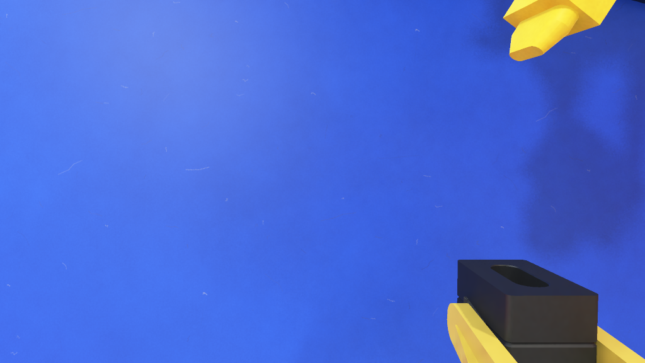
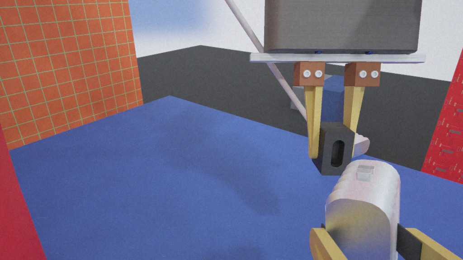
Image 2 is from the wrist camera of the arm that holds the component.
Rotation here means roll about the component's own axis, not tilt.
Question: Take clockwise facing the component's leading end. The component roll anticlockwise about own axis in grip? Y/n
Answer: no
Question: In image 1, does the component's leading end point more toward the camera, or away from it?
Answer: toward
